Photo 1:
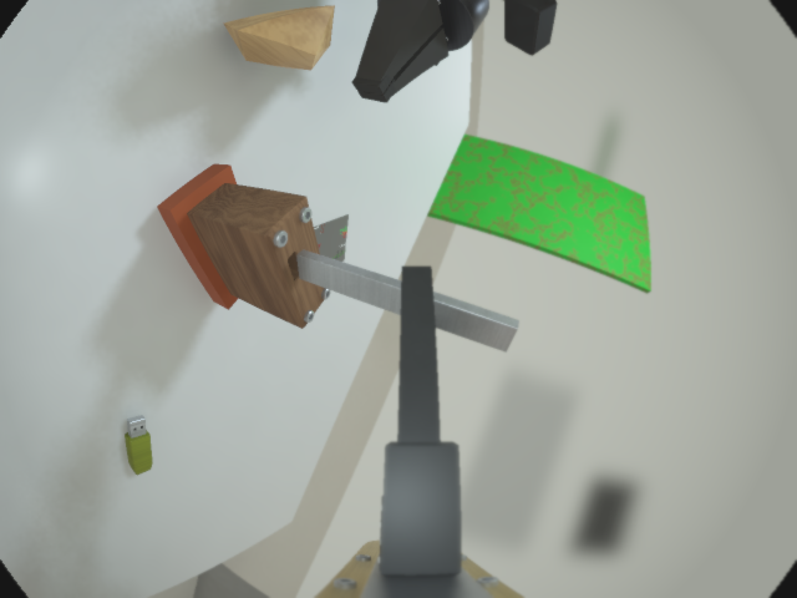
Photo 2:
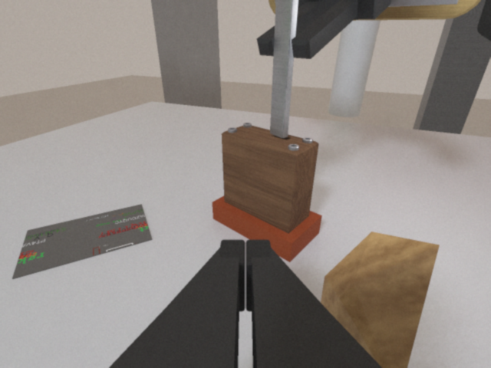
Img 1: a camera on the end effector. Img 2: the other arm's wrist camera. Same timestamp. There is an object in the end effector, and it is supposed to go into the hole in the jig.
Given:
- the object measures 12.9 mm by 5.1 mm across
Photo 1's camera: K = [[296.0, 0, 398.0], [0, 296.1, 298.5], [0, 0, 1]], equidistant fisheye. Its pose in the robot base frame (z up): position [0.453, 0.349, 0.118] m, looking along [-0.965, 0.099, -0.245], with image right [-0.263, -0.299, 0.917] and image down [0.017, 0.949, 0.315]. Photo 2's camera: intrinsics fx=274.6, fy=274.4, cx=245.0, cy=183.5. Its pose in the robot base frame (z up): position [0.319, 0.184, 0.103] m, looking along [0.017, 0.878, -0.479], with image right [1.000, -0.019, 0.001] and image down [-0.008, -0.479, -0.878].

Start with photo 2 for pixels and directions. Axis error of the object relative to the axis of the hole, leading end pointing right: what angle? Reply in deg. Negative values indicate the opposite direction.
0
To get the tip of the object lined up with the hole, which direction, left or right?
right
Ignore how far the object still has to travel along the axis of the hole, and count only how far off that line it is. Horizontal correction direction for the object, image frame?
right
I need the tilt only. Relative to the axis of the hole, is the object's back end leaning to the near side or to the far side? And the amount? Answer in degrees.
0°
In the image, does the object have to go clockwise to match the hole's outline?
No.
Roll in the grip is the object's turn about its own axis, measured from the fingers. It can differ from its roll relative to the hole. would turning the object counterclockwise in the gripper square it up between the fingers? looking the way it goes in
yes
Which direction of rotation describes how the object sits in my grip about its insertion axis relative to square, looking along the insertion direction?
Clockwise
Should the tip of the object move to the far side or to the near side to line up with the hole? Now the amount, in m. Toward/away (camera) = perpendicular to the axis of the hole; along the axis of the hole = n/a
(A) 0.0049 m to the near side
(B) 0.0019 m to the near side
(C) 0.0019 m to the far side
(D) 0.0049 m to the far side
C
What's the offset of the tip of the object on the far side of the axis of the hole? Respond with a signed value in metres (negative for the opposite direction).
-0.0019
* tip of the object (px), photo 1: (301, 264)
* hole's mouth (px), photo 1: (295, 266)
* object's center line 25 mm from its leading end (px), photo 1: (350, 281)
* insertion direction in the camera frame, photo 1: [-0.92, -0.31, 0.24]
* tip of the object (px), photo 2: (278, 134)
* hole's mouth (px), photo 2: (280, 136)
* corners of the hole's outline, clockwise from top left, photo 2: (270, 135), (275, 133), (291, 137), (286, 139)
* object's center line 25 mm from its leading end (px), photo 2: (281, 96)
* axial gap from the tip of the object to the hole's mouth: 0.0017 m
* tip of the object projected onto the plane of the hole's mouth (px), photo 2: (278, 137)
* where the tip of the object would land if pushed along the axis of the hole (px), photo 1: (298, 263)
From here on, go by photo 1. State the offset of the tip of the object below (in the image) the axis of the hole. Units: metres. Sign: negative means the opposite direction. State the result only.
-0.0019
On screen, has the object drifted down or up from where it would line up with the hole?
Up
